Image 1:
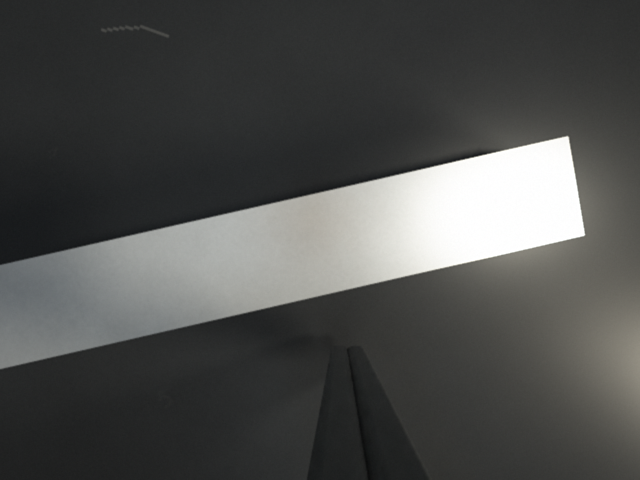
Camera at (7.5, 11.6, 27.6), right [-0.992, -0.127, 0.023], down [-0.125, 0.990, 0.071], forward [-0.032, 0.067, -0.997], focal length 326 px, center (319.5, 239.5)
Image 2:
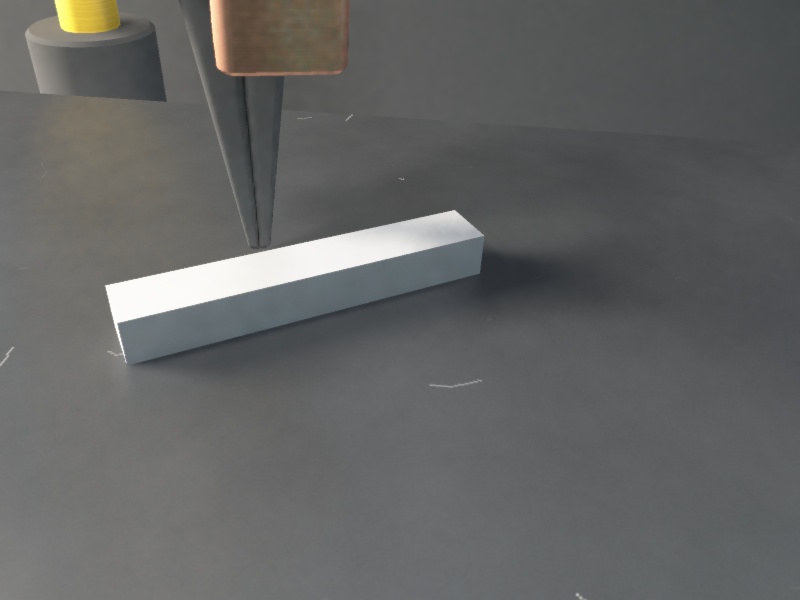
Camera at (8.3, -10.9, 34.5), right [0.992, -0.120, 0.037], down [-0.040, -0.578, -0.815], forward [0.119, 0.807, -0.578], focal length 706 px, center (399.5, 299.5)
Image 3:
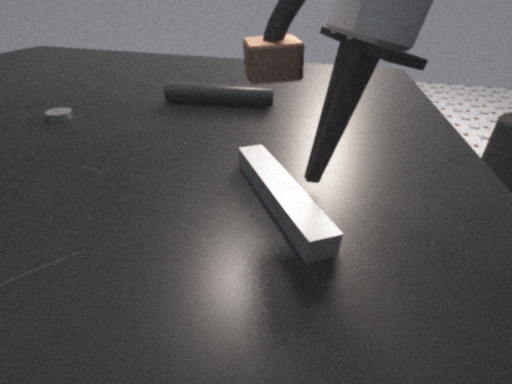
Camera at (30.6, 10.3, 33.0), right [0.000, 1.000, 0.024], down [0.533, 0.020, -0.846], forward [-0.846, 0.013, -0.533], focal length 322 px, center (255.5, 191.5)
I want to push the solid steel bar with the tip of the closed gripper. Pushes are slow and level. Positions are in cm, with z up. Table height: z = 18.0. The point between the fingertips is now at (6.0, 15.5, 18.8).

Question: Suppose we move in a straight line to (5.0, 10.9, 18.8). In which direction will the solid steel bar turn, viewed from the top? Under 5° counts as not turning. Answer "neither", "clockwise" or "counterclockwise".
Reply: counterclockwise

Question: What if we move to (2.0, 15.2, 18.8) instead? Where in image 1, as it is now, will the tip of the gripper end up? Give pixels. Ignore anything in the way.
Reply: (489, 370)

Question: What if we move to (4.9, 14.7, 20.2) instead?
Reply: (402, 362)
